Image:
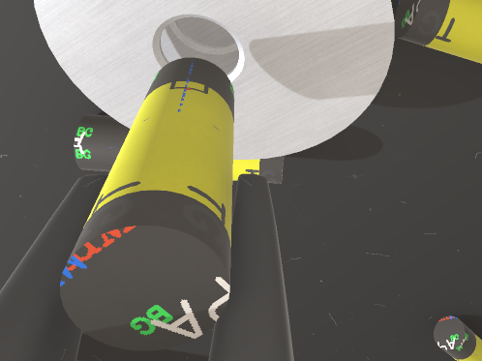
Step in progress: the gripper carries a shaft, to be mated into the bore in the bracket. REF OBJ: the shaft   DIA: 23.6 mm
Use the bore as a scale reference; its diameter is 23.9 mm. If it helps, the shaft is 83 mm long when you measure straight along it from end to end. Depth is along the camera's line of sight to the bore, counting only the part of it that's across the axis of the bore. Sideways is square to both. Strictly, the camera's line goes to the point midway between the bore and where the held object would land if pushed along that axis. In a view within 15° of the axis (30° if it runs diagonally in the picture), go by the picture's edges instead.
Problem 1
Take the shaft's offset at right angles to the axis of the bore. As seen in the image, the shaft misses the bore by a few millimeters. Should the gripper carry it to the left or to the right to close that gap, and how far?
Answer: To the left, 2 mm

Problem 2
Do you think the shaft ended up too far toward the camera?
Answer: No

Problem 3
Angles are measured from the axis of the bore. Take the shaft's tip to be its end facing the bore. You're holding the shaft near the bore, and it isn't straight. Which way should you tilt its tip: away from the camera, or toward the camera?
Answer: toward

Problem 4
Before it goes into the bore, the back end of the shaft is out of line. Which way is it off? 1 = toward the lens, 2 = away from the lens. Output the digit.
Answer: 1
